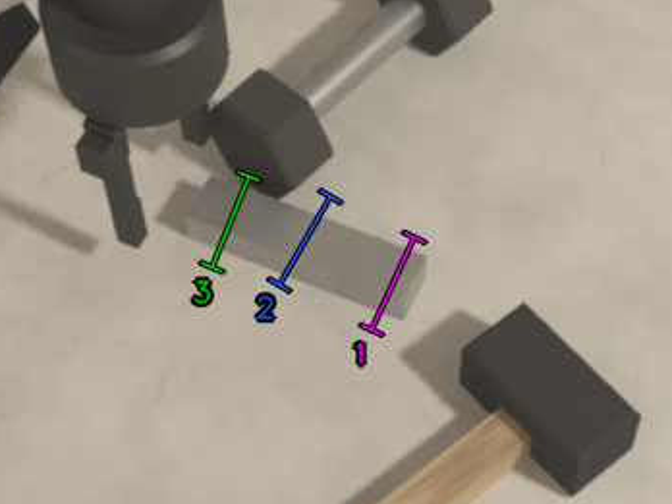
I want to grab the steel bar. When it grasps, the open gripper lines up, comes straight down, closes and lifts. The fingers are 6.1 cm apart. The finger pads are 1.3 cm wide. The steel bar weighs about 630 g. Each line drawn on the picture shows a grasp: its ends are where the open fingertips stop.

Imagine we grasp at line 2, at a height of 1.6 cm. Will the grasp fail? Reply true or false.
false
